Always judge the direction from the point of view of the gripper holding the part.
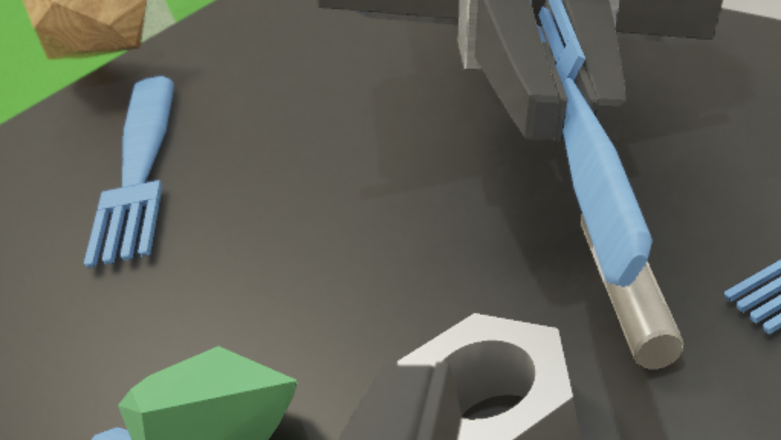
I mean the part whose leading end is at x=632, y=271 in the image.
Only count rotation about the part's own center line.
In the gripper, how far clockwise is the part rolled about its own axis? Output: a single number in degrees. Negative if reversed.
-20
